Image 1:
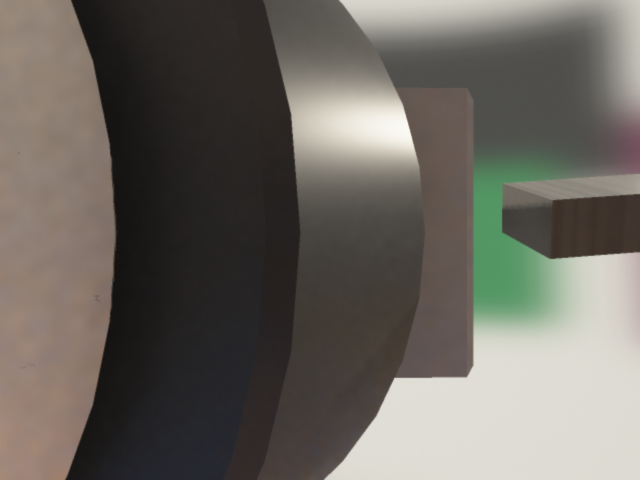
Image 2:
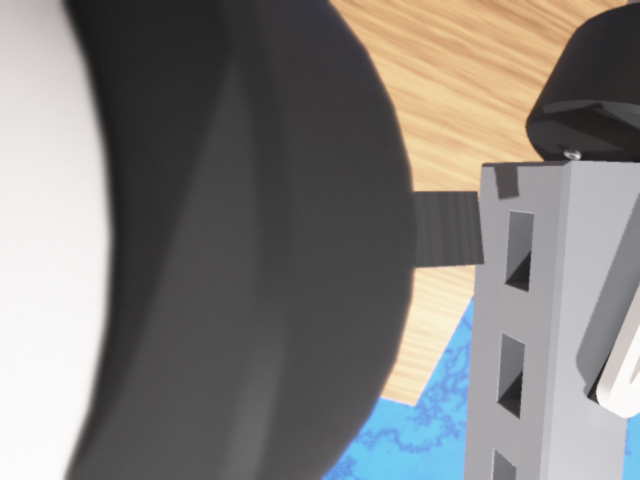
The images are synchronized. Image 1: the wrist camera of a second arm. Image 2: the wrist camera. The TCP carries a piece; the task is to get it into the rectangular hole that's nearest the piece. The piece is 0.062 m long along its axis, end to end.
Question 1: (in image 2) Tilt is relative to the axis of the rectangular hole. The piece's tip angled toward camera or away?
away

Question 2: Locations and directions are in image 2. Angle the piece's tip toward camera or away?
toward

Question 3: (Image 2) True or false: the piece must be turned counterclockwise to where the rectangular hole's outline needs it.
False

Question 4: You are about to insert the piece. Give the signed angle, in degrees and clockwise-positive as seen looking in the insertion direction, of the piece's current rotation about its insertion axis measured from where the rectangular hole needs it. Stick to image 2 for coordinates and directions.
-13°

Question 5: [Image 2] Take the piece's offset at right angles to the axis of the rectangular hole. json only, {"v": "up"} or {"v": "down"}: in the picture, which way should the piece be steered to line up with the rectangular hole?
{"v": "down"}

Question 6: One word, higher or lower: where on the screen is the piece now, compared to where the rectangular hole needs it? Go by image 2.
higher

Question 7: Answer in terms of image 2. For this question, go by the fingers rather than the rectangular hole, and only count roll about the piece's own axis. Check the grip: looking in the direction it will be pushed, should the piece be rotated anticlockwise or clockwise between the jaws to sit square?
It should be rotated clockwise between the jaws.

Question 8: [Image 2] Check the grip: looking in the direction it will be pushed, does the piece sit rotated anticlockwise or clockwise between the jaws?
It sits rotated anticlockwise between the jaws.

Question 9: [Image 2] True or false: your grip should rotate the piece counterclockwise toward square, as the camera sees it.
False

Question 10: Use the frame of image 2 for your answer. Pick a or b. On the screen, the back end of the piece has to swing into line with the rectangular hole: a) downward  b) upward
b

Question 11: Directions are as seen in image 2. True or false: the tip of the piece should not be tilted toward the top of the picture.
True
